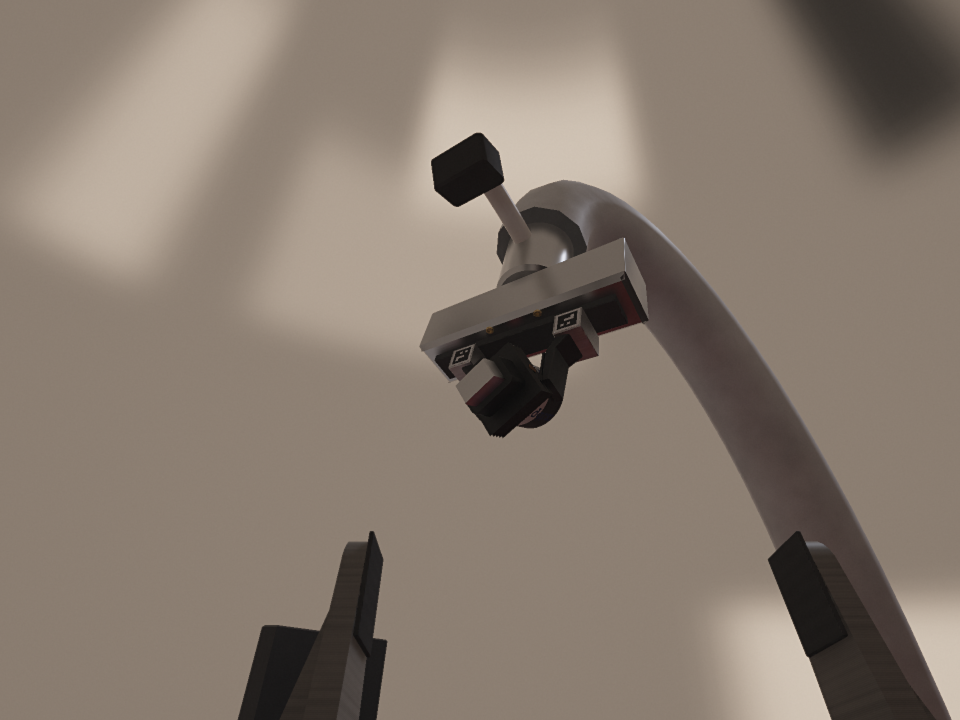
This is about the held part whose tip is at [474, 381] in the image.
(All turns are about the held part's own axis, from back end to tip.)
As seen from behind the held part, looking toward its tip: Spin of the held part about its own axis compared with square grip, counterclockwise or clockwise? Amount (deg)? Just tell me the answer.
26° clockwise

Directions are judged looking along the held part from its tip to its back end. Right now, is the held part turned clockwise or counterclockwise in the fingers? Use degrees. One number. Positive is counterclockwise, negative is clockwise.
26
